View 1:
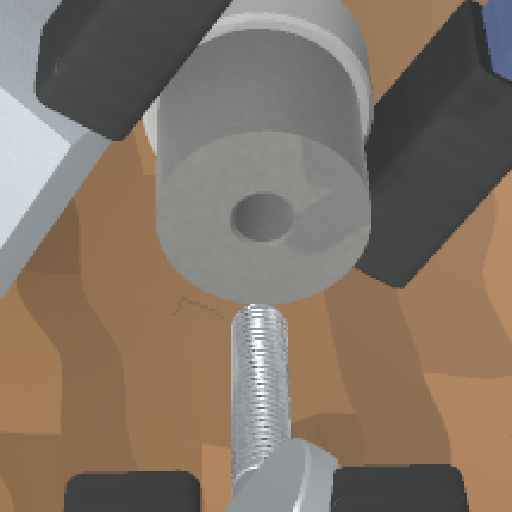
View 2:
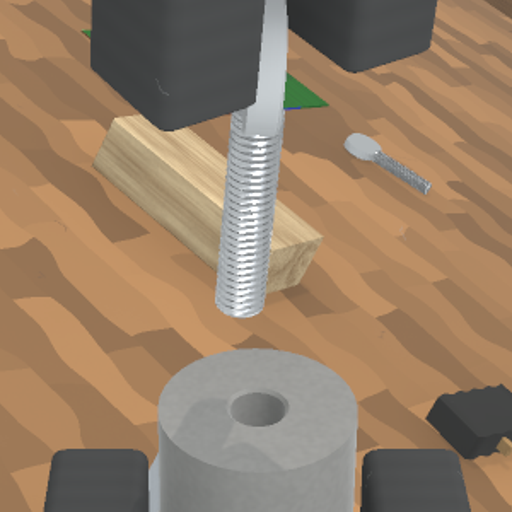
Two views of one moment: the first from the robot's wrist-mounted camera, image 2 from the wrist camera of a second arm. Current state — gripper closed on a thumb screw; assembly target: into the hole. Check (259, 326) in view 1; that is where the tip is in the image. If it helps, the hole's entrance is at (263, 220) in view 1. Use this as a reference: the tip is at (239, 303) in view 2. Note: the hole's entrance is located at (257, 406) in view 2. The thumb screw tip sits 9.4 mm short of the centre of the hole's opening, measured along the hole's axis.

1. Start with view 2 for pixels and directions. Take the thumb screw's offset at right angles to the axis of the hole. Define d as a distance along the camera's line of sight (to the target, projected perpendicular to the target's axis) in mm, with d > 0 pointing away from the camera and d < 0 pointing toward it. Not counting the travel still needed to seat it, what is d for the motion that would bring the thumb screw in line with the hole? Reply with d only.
-3.9

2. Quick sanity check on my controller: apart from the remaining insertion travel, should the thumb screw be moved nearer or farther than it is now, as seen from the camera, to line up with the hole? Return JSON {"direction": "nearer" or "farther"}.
{"direction": "nearer"}

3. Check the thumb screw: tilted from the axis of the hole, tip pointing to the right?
no

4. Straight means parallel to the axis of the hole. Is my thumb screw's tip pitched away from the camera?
Yes.

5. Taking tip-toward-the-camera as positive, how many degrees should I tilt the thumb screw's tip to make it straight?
4.4 degrees
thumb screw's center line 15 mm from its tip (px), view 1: (261, 433)
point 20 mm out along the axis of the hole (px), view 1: (271, 371)
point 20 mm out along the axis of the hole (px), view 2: (259, 230)
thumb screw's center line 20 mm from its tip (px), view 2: (256, 129)
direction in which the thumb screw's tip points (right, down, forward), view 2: [-0.07, 0.88, 0.47]
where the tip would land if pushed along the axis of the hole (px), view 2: (239, 382)
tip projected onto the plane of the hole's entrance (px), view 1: (256, 257)
